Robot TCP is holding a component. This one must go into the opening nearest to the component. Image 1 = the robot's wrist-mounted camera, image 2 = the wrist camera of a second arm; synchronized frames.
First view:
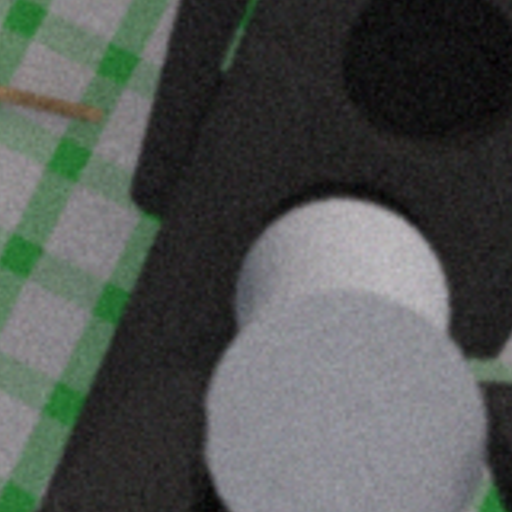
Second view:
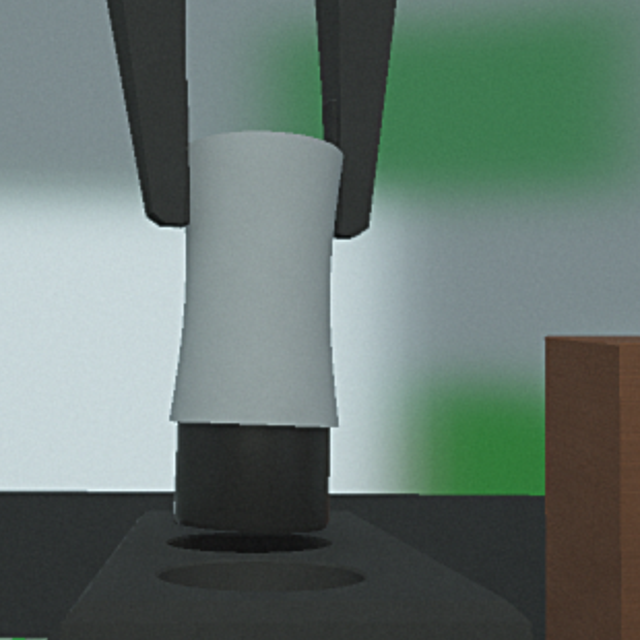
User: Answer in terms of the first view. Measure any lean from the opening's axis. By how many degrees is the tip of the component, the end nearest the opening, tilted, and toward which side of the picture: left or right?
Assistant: 2° to the right
